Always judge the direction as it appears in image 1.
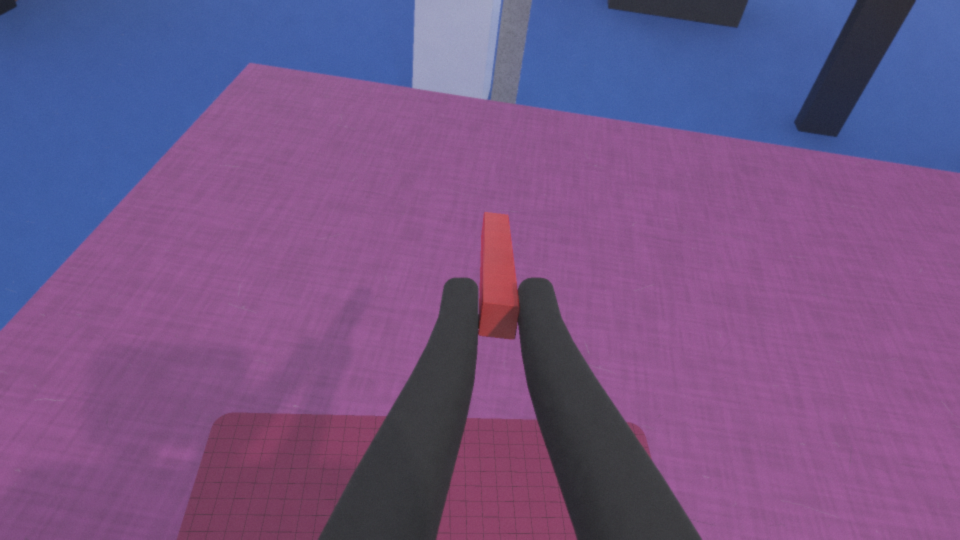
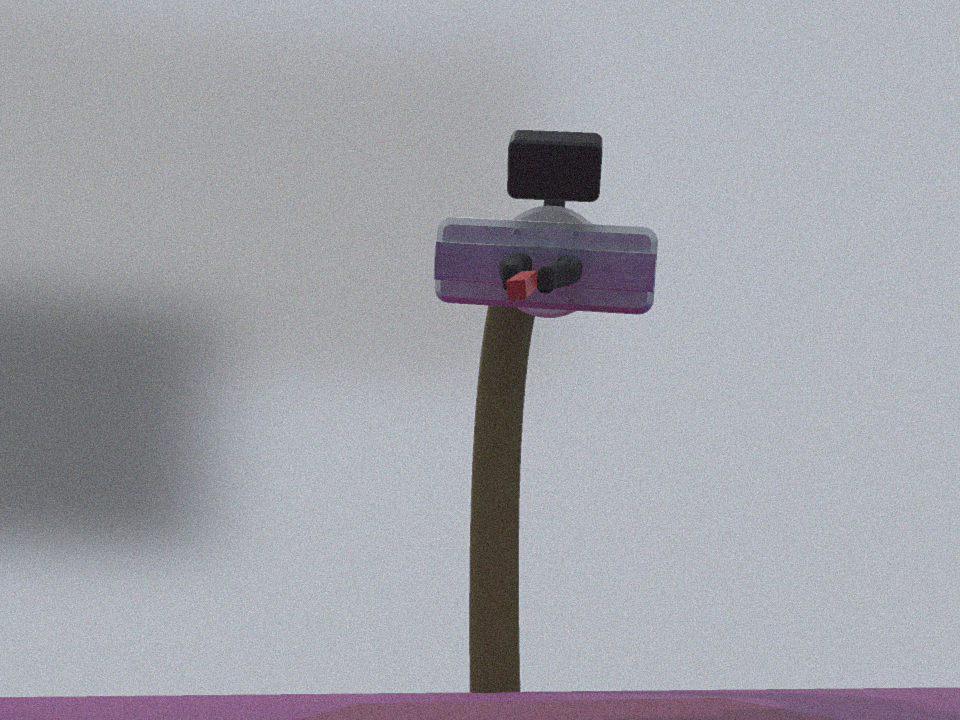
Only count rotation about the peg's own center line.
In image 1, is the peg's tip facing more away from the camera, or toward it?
away

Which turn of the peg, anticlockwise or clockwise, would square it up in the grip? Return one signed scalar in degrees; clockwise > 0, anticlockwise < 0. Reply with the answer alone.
-7

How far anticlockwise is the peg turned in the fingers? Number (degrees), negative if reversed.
-7
